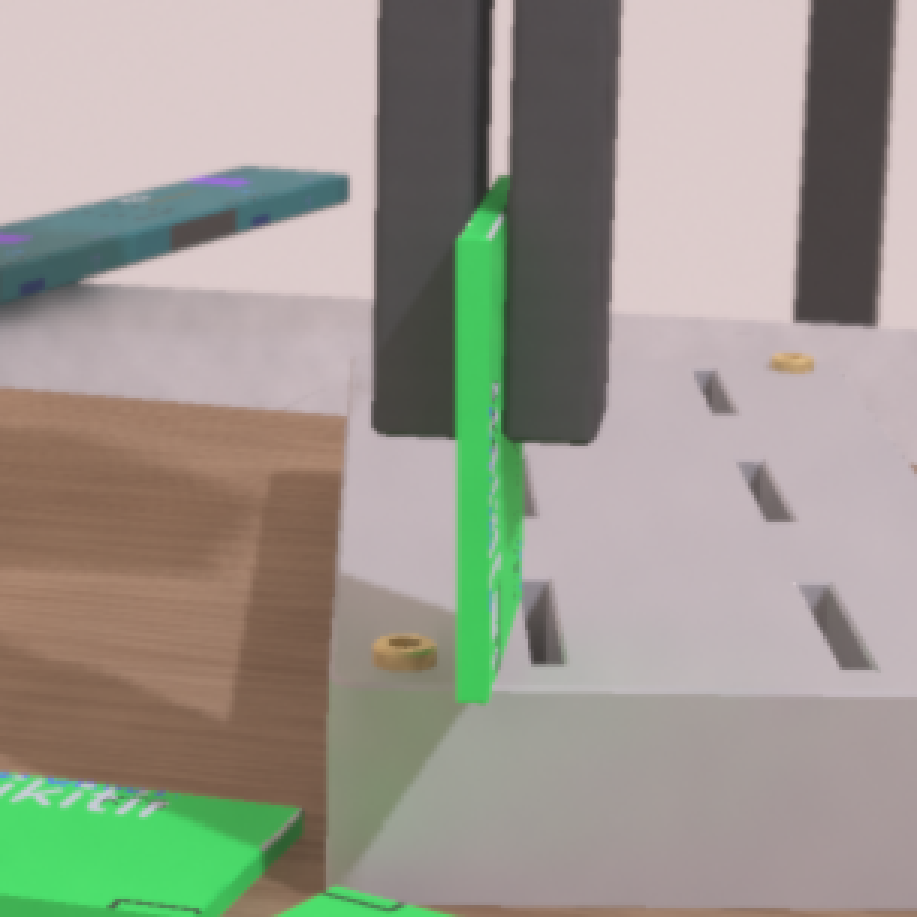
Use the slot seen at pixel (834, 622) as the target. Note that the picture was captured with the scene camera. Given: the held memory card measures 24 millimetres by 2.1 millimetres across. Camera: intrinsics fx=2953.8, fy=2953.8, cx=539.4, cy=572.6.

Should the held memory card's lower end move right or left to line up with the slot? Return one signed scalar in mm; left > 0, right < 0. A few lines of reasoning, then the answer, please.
Lower end at [491, 647], slot at [834, 622]
Gap along the axis ≈ 2.4 mm
Pushed straight in, it lands at [490, 679]
Its miss has a component of 340.7 px left
Scale that way ≈ 13.4 px/mm
Offset = 340.7 / 13.4 = 25.4 mm
Final answer: -25.4
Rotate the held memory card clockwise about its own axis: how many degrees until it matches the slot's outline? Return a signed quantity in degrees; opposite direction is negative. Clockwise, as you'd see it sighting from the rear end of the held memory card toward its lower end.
-8
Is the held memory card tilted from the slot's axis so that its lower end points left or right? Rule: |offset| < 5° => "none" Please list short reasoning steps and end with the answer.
Lower end at [491, 647]
30 mm back along its center line: [493, 233]
If it were straight, that would be at [502, 230]
The difference has a component of 8.3 px left
At about 14.52 px/mm, that's 8.3 / 14.52 = 0.6 mm
Its rear end leans asin(0.6 / 30) = 1° that way, so its lower end points right
Final answer: none
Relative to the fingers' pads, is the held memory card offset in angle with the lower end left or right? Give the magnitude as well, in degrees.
right, 1°
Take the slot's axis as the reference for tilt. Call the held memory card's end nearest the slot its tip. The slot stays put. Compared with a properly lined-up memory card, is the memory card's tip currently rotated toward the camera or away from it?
The tip is rotated 2° away from the camera.
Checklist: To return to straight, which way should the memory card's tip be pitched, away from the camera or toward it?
The tip should be pitched 2° toward the camera.
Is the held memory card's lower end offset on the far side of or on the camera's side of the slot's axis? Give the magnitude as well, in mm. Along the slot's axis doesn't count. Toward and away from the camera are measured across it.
camera's side, 19.0 mm
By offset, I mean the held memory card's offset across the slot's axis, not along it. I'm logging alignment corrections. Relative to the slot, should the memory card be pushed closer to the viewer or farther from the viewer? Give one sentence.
It should be pushed farther from the viewer.
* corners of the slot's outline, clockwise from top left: [798, 581], [827, 581], [874, 669], [841, 668]
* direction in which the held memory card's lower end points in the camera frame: [-0.01, 0.95, 0.30]
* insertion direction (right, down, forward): [-0.03, 0.97, 0.26]
